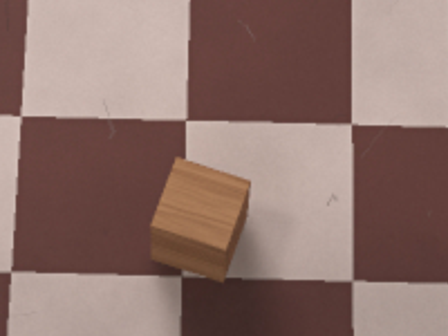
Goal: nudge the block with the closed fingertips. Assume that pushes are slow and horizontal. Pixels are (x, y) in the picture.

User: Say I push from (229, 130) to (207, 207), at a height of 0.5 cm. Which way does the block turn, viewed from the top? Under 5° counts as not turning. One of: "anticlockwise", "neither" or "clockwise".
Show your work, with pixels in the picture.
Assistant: In the picture, it goes mostly down.
The center of mass is at (200, 220). Projected to the push's height, it's at (199, 231).
The push's line passes through the center of mass.
Pushing down, through the center of mass, slides it with almost no turn.
Answer: neither
